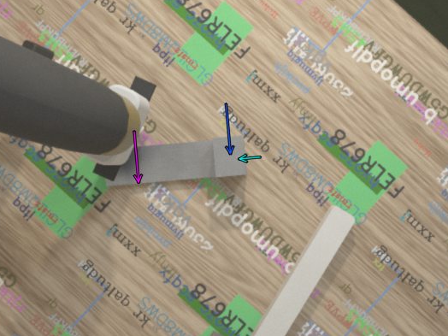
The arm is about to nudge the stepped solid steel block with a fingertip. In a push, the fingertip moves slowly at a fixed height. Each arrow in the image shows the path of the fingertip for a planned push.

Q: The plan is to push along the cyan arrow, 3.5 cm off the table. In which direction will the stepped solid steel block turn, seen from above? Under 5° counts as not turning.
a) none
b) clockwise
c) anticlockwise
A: a
